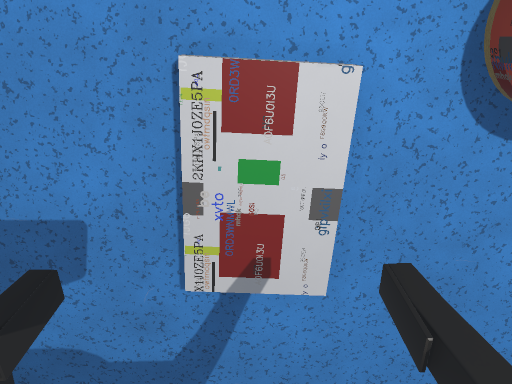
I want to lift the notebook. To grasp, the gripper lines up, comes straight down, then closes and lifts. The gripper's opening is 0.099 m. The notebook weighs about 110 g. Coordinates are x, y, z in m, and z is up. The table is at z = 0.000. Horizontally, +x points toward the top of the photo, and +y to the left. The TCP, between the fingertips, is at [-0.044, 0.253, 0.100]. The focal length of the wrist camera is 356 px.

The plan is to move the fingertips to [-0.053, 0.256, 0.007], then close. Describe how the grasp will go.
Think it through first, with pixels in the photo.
Open fingertips: [142, 192] and [318, 190]
Their height above the table: 0.007 m
Way in: a finger hits the notebook at [321, 184].
Answer: A finger hits the notebook on the way in.
